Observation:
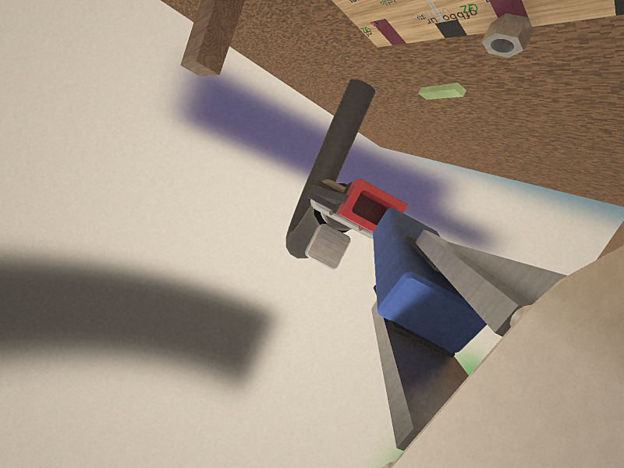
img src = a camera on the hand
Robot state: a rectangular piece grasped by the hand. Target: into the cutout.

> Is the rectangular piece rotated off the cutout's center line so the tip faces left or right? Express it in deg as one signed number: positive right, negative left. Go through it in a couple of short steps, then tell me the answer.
Tip at [404, 233]
50 mm back along its center line: [423, 287]
If it were straight, that would be at [459, 249]
The difference has a component of 30.0 px left
At about 3.03 px/mm, that's 30.0 / 3.03 = 9.9 mm
Its back end leans asin(9.9 / 50) = 11° that way, so its tip points right
=> 11
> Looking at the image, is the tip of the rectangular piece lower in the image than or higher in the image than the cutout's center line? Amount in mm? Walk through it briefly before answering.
Tip at [404, 233], cutout at [374, 209]
Gap along the axis ≈ 58.3 mm
Pushed straight in, it lands at [375, 224]
Its miss has a component of 15.0 px toward the bottom of the picture
Scale that way ≈ 1.43 px/mm
Offset = 15.0 / 1.43 = 10.5 mm
=> lower, 10.5 mm
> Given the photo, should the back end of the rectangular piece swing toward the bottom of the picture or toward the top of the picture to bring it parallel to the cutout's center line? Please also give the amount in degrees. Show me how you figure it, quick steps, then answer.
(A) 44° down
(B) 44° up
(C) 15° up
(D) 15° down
Tip at [404, 233]
50 mm back along its center line: [423, 287]
If it were straight, that would be at [459, 249]
The difference has a component of 40.0 px toward the bottom of the picture
At about 3.01 px/mm, that's 40.0 / 3.01 = 13.3 mm
Its back end leans asin(13.3 / 50) = 15° that way, so its tip points toward the top of the picture
=> C
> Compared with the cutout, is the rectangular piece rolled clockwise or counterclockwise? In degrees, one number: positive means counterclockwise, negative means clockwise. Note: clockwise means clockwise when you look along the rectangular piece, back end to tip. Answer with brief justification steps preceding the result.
Across its tip, its midline runs from [396, 244] to [413, 220]
Matched to the cutout, that would run from [396, 244] to [413, 220]
So it's rolled about 0°
=> 0
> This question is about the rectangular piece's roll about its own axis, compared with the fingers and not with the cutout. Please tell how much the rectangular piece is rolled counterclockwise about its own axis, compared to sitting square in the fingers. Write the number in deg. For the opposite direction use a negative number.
0
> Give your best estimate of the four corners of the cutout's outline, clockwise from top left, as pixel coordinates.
[362, 188], [398, 207], [385, 230], [350, 211]
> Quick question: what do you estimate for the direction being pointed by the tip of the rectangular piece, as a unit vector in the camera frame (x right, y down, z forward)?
[0.17, -0.36, 0.91]
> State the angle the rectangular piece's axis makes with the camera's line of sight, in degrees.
22°
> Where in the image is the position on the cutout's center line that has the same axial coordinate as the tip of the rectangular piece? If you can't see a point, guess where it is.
[403, 211]
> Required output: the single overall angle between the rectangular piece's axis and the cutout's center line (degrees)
19°
